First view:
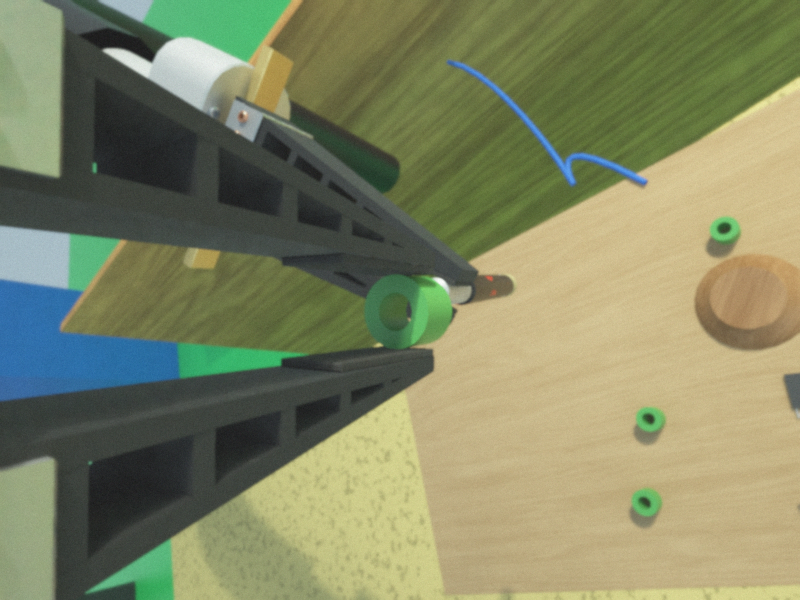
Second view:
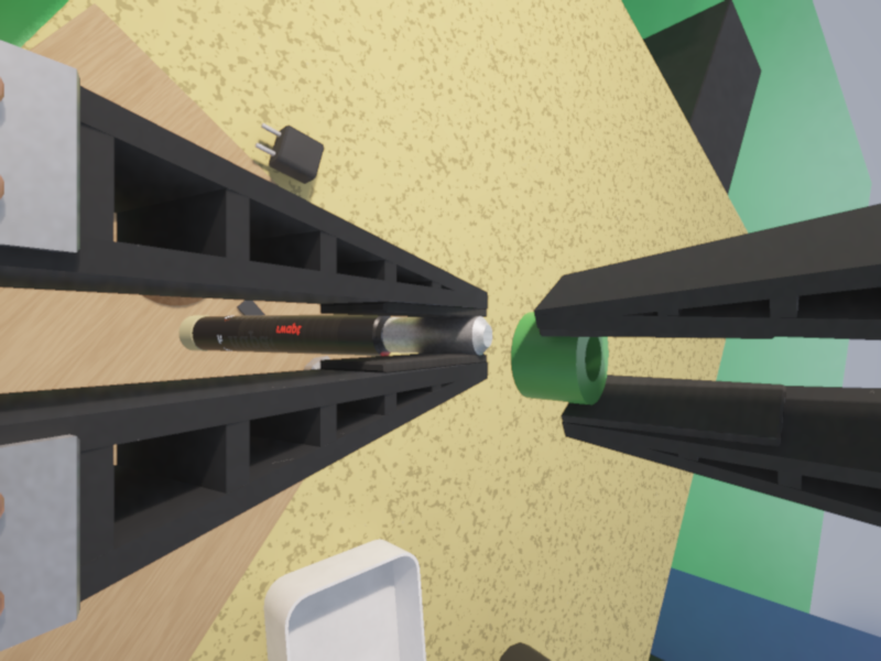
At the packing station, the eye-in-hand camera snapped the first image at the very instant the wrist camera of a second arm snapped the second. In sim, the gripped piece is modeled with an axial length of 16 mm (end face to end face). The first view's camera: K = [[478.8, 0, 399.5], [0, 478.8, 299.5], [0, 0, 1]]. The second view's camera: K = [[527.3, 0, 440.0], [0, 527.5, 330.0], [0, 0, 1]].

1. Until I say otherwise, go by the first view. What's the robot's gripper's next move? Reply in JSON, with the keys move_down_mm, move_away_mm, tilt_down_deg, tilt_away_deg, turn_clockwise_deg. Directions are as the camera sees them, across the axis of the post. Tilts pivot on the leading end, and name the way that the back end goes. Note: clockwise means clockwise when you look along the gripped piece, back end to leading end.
{"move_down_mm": -5.0, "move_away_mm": -0.9, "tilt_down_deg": 4, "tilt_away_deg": -6, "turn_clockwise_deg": 0}
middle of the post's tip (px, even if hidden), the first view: (433,292)
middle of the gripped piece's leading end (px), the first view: (421,310)
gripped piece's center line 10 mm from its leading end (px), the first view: (405,311)
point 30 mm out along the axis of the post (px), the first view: (394,296)
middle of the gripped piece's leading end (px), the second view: (530,354)
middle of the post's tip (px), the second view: (487,335)
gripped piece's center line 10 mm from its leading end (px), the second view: (569,356)
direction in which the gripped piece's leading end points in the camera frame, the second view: [-0.81, -0.02, 0.58]
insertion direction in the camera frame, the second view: [-0.88, 0.00, 0.48]
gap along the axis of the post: 10 mm
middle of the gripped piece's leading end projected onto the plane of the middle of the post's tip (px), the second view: (491,353)
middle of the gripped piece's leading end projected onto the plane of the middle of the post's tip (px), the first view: (432,308)
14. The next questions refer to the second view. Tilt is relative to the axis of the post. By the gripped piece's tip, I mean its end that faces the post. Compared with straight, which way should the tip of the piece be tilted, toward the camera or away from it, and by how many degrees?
Toward the camera, 7°
